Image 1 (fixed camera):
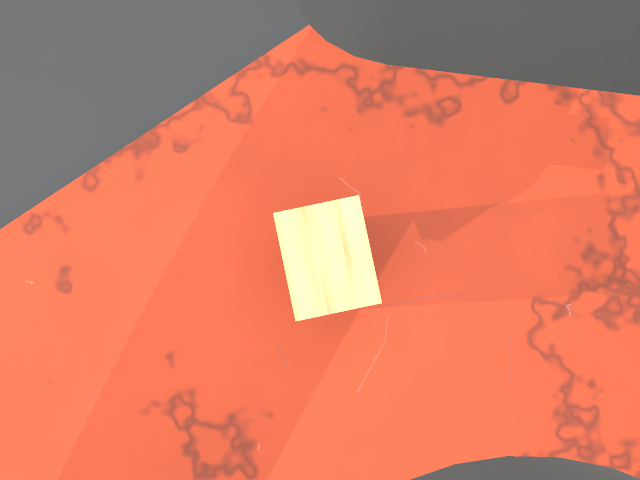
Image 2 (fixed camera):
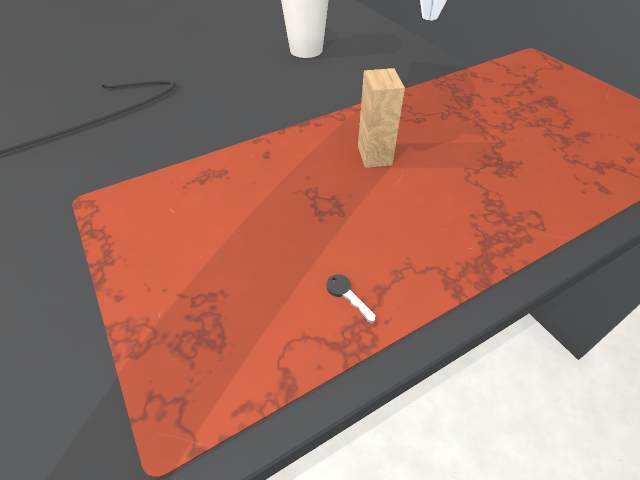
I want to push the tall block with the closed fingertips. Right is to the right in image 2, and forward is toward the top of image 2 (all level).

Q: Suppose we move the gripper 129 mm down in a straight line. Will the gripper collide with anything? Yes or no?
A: No
